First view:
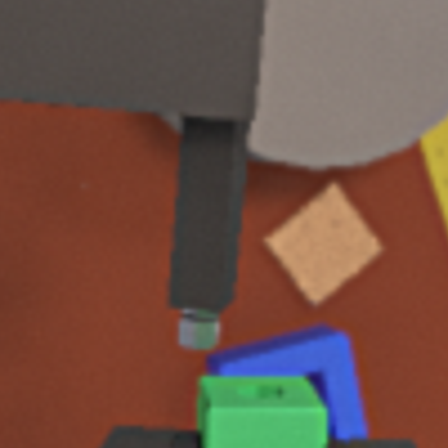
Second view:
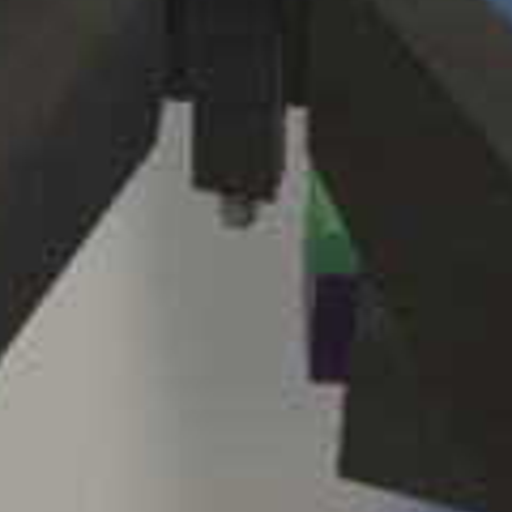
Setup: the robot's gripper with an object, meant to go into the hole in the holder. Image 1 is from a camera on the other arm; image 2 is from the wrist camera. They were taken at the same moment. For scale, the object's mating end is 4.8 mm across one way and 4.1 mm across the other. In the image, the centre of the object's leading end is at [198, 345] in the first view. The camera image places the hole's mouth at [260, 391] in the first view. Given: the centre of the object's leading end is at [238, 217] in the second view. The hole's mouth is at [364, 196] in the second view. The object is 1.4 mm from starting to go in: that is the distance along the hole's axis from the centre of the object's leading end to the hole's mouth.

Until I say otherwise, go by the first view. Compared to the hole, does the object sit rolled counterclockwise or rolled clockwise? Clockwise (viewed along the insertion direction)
clockwise
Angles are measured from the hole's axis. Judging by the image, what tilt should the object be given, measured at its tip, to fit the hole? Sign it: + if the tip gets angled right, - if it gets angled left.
4°
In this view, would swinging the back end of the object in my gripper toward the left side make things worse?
No
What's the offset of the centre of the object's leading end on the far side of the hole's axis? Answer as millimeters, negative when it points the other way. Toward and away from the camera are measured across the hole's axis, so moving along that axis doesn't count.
14.8
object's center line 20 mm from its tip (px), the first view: [212, 172]
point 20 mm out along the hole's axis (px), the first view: [264, 200]
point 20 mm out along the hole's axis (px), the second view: [375, 52]
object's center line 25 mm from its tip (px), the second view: [242, 20]
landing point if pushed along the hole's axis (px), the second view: [237, 227]
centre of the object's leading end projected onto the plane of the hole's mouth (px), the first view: [197, 356]
